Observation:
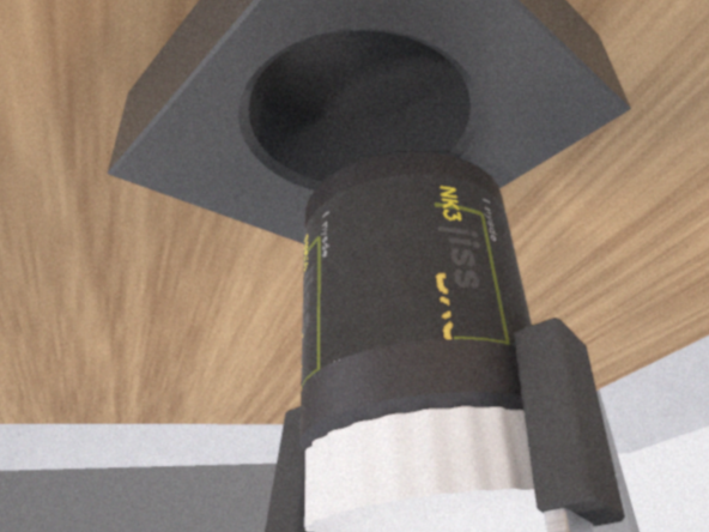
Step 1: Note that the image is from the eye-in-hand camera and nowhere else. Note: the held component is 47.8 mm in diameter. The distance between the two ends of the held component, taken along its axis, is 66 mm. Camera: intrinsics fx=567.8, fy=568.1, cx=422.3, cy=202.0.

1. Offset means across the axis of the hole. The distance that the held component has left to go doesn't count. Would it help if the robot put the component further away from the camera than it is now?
No

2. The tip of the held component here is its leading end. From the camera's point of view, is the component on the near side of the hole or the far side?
The far side.

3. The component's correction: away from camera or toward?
Toward the camera.

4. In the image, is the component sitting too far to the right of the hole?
Yes
